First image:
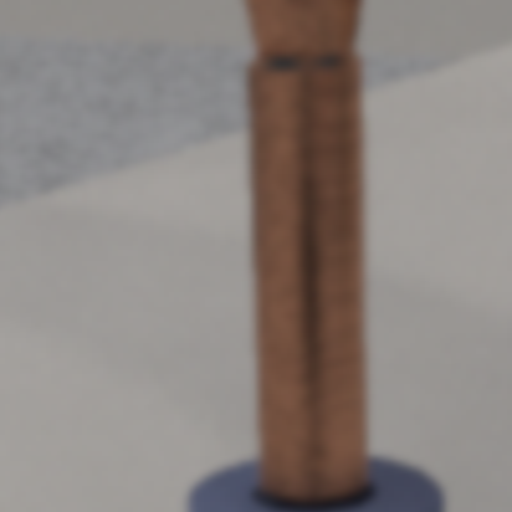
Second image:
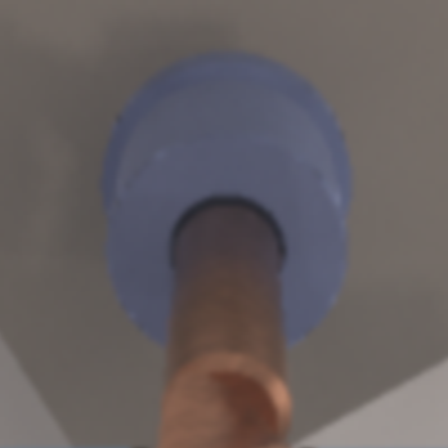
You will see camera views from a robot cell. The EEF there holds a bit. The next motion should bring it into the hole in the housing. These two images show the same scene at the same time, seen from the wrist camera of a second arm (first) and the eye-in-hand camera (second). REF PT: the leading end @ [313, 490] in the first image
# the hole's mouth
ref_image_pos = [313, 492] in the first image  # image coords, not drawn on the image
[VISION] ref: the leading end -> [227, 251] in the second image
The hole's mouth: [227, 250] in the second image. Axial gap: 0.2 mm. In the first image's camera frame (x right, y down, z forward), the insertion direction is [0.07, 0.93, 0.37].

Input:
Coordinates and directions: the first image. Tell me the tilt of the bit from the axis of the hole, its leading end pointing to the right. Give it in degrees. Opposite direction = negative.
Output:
0
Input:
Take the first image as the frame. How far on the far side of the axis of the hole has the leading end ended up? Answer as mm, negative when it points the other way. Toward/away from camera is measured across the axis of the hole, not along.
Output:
0
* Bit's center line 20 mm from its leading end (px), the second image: [226, 321]
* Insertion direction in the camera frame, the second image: [0.00, -0.18, 0.98]
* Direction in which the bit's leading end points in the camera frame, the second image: [0.00, -0.19, 0.98]
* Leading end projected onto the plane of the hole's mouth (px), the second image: [227, 251]
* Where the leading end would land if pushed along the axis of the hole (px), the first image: [313, 492]
